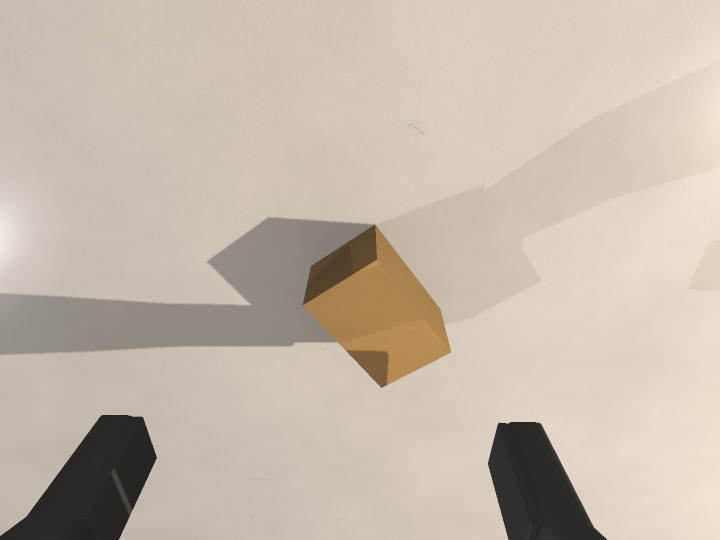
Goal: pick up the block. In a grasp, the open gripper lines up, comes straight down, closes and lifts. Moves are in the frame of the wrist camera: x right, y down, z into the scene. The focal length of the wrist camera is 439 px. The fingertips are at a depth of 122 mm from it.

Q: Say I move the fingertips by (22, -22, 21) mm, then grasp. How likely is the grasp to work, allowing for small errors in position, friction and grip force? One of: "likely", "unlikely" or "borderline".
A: borderline

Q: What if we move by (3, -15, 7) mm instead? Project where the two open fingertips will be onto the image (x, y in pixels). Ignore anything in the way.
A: (174, 376) and (496, 381)

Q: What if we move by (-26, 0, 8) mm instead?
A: (77, 426) and (397, 432)
